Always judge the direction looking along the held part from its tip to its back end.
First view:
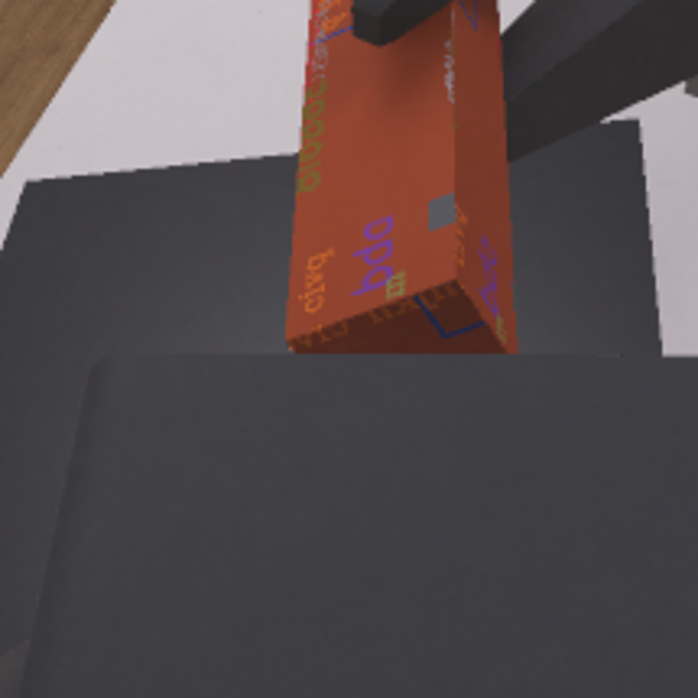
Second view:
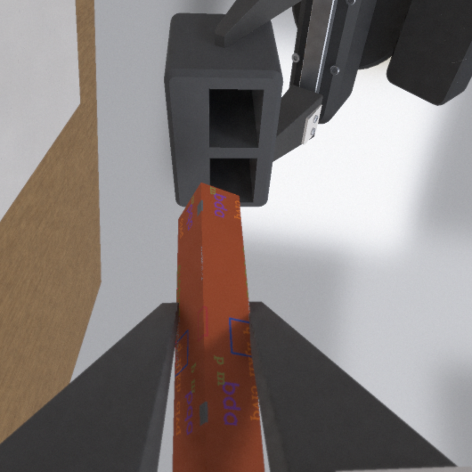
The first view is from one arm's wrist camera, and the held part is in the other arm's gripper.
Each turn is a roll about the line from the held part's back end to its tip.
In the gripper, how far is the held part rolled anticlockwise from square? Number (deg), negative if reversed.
+26
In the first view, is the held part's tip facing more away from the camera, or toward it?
toward
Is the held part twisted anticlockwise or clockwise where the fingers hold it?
anticlockwise
